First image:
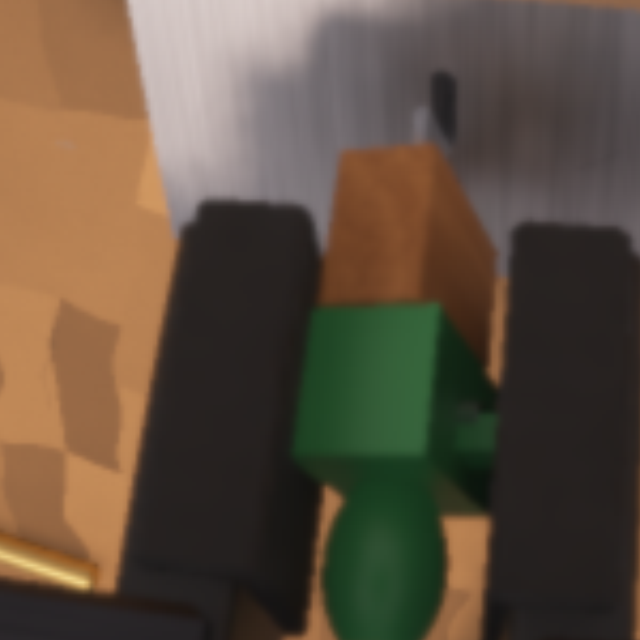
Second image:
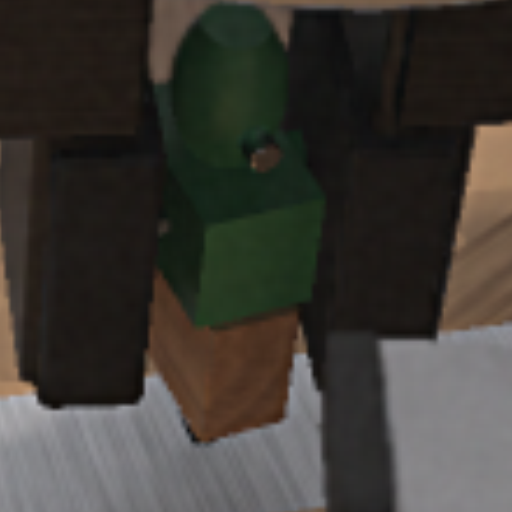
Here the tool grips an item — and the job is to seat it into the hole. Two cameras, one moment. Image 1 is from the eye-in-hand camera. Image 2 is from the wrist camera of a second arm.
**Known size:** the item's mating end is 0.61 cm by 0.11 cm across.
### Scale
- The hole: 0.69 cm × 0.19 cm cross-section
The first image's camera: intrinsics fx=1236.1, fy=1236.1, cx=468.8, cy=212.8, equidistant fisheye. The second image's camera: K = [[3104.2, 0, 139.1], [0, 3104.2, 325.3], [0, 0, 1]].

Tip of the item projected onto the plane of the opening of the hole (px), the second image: (192, 431)

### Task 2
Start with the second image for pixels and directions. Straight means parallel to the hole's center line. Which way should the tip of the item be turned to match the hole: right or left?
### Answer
Right

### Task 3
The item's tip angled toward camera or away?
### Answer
away
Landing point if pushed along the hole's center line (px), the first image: (435, 118)
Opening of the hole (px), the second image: (197, 425)
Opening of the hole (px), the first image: (443, 109)
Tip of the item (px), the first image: (432, 127)
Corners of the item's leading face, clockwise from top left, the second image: (168, 391), (181, 388), (213, 442), (200, 446)
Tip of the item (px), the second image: (190, 417)

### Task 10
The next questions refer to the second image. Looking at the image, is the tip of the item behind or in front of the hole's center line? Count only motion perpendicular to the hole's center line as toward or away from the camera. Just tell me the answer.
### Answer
In front
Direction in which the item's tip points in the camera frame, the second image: [-0.07, 0.71, 0.70]

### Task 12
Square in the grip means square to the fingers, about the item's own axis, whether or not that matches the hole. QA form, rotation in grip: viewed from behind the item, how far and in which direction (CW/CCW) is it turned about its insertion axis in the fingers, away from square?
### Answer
16.1° CCW

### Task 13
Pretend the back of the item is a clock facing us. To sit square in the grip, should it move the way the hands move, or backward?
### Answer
It should move the way the hands move, 16.1°.
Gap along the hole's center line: 1.2 mm
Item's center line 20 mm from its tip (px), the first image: (404, 382)

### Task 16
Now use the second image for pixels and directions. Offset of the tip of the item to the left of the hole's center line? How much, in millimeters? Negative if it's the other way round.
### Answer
0.5

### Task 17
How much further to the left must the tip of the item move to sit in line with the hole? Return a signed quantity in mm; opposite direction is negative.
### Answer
-0.5
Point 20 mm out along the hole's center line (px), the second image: (178, 179)

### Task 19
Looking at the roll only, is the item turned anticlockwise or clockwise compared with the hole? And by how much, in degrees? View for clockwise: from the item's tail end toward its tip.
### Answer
12.9° anticlockwise

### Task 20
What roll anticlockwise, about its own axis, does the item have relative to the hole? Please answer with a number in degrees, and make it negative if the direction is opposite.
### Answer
12.9
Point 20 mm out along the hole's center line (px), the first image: (383, 293)

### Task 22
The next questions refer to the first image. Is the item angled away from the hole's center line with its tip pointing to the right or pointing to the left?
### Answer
Left
